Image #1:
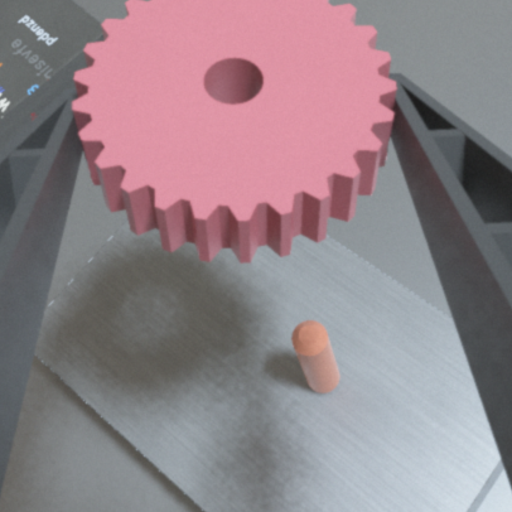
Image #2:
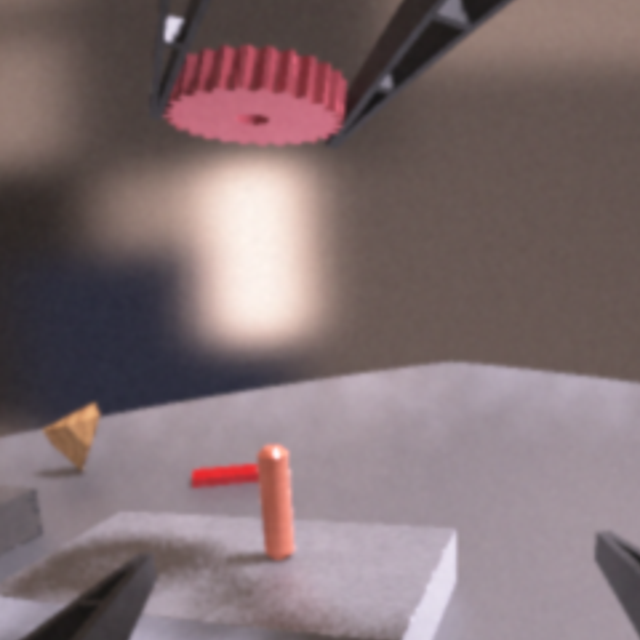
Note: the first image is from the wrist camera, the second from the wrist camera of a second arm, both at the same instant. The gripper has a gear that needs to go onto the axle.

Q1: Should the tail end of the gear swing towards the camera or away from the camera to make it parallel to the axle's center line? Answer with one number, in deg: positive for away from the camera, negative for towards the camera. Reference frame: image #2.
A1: -6

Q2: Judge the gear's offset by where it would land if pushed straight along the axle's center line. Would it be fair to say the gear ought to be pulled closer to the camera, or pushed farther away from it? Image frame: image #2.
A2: pulled

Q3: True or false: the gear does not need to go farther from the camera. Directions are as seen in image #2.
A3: True

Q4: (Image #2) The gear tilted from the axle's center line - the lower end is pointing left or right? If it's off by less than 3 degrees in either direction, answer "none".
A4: left

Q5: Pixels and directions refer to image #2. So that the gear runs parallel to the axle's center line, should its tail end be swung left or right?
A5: left

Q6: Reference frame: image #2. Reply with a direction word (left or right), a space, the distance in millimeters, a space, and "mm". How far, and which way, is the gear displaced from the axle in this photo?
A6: left 0.7 mm

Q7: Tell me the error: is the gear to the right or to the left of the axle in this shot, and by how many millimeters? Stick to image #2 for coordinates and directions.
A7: To the left, 0.7 millimeters
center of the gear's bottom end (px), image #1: (235, 127)
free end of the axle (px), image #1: (308, 335)
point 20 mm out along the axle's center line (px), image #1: (297, 304)
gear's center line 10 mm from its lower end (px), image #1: (233, 89)
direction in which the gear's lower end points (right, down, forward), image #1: [0.03, 0.64, 0.77]
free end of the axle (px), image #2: (271, 447)
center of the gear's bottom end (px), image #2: (252, 119)
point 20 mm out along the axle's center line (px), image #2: (267, 378)
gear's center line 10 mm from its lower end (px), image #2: (256, 87)
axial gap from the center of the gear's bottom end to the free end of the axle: 94.2 mm
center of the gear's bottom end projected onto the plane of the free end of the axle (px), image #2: (269, 446)
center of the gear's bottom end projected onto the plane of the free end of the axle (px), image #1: (307, 330)
